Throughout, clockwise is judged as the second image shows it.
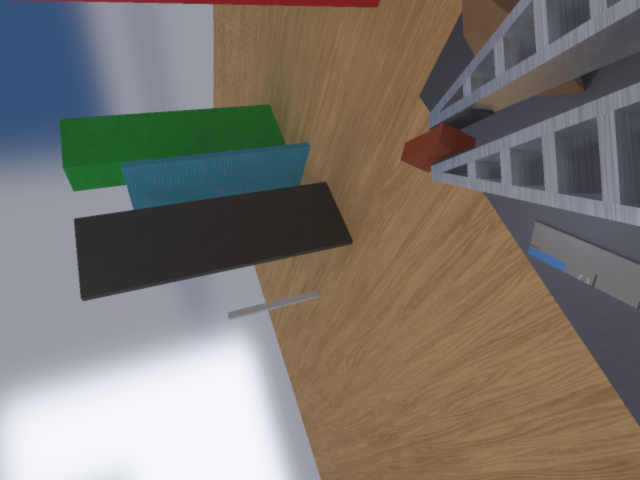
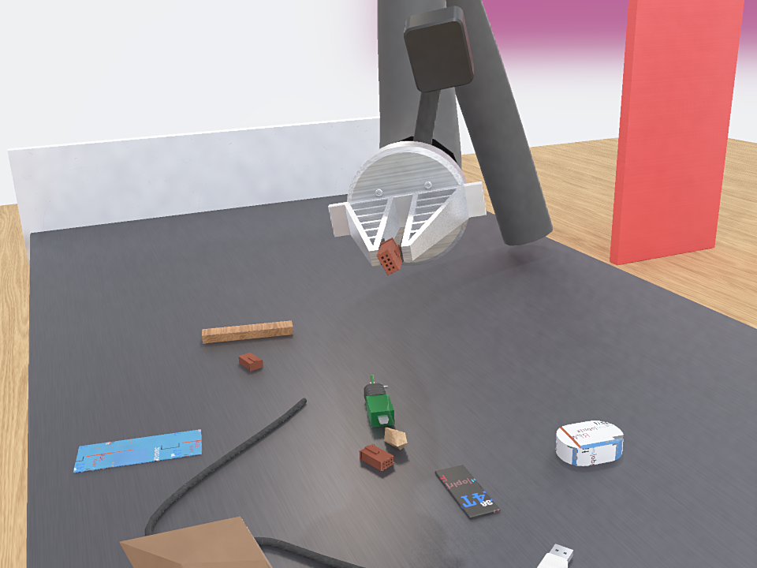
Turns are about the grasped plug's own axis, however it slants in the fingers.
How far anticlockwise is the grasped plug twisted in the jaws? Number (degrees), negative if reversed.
+19
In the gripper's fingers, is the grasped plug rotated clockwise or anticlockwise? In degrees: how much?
Anticlockwise, 19°
